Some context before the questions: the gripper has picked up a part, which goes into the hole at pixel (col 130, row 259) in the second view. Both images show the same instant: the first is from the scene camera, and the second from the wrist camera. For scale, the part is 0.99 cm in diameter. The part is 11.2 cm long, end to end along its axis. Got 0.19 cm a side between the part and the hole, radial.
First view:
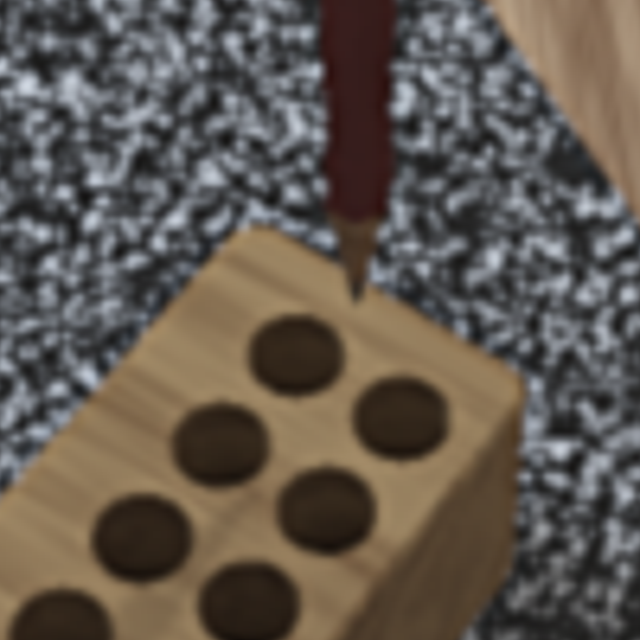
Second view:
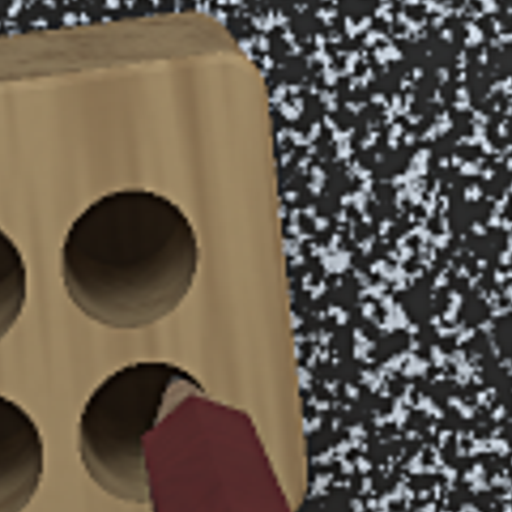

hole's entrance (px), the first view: (296, 355)
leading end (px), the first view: (356, 300)
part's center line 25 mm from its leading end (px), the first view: (357, 182)
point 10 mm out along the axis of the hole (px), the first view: (296, 314)
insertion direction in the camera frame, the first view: [-0.01, 0.62, 0.78]
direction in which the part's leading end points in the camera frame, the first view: [-0.01, 0.65, 0.76]
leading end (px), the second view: (175, 380)
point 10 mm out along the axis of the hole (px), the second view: (133, 283)
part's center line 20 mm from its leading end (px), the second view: (196, 446)
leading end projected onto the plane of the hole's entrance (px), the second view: (165, 331)
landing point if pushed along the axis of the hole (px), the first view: (355, 368)

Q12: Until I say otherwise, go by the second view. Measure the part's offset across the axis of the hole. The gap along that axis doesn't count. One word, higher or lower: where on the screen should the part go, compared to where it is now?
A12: higher

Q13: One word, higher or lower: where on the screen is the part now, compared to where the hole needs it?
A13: lower

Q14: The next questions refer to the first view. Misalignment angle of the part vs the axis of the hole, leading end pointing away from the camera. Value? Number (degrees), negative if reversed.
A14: -2
